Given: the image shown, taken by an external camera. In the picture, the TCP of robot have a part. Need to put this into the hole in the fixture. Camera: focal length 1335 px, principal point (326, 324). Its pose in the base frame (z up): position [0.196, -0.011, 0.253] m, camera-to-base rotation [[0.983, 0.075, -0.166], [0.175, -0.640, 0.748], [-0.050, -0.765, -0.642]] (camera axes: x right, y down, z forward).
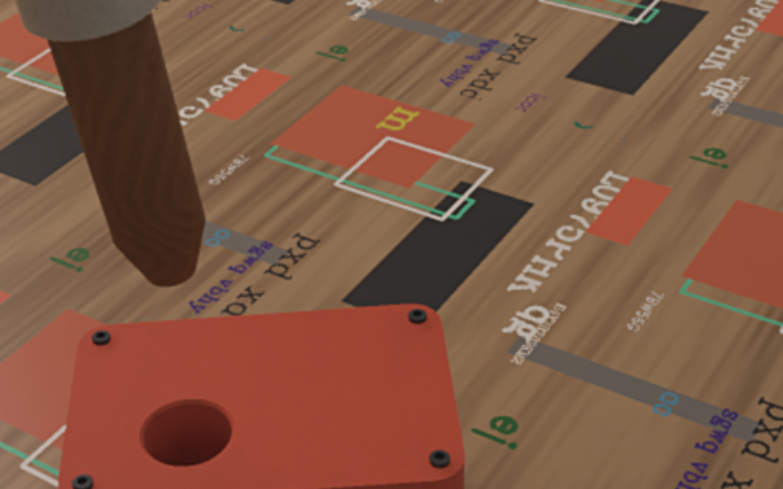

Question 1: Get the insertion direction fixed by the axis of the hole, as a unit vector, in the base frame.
[0.00, 0.00, -1.00]
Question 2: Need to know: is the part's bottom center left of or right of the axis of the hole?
Right
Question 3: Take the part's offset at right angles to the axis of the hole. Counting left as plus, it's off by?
-2.1 mm
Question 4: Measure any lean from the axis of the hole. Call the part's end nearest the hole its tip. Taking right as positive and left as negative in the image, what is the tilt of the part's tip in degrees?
6°
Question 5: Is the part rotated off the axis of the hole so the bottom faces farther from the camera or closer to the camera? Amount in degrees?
Farther, 1°
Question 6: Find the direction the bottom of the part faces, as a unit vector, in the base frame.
[0.09, 0.06, -0.99]
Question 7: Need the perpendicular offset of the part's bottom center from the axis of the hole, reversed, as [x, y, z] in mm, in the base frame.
[-0.8, -3.7, 0.0]
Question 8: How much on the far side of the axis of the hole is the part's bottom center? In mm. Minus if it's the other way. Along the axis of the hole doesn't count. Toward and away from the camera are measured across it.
3.2
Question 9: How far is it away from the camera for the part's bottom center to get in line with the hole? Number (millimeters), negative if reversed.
-3.2
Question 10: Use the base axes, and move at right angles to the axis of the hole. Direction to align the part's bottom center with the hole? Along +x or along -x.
-x
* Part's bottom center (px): (171, 270)
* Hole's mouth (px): (187, 431)
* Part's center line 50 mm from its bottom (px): (106, 51)
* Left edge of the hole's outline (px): (142, 439)
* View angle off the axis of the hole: 46°
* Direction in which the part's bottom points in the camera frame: [0.15, 0.73, 0.67]
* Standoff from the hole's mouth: 41.3 mm
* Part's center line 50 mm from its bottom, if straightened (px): (135, 42)
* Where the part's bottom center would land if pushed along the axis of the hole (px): (195, 420)
